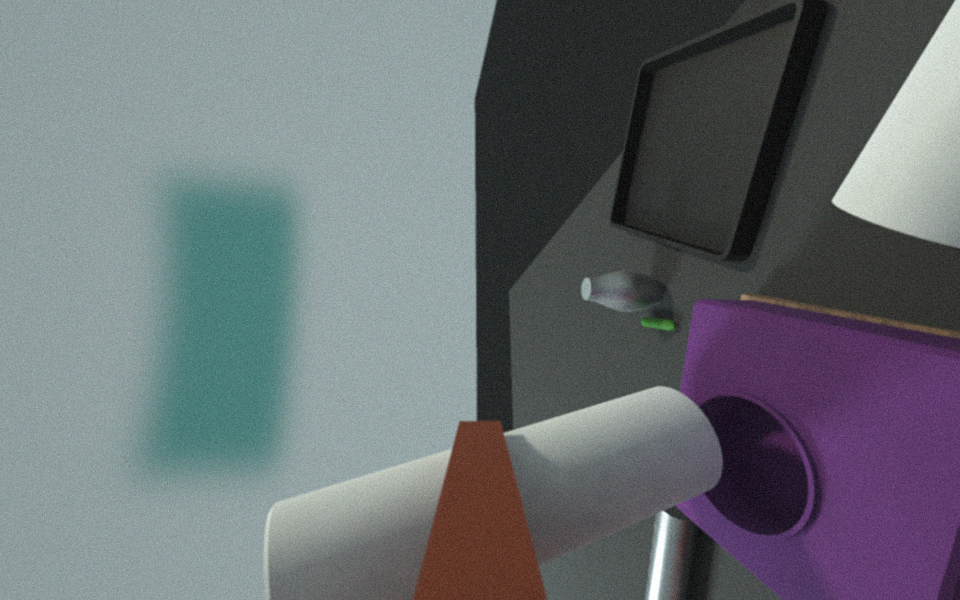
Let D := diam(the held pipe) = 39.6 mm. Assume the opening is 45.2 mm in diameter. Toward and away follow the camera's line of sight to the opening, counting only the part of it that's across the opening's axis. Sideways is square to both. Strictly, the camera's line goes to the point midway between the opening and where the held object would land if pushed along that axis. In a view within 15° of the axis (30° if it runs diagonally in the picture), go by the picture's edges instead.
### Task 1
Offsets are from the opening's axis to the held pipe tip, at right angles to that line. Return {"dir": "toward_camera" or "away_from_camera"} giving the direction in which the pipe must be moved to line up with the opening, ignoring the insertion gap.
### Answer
{"dir": "toward_camera"}
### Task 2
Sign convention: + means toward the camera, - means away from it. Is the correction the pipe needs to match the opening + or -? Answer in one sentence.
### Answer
The correction is +.
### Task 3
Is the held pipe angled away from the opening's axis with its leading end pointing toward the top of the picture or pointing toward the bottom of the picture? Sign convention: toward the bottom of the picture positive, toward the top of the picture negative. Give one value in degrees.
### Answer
-10.8
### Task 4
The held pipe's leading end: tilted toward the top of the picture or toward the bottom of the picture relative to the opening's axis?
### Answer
up
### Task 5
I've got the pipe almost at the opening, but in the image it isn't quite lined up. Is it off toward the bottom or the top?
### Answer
top
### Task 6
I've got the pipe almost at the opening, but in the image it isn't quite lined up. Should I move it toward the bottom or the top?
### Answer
bottom
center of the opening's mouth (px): (738, 461)
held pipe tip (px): (674, 437)
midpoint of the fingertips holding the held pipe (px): (480, 481)
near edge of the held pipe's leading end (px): (714, 431)
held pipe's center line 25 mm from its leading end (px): (622, 456)
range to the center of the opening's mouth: 17.6 cm
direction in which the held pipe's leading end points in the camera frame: [0.92, -0.16, 0.35]
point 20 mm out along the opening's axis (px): (693, 467)
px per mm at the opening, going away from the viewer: 2.4
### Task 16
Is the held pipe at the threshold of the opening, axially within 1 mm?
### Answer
no
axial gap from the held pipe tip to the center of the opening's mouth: 10.9 mm
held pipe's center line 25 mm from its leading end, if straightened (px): (619, 443)
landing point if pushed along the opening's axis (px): (697, 435)
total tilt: 10.9°
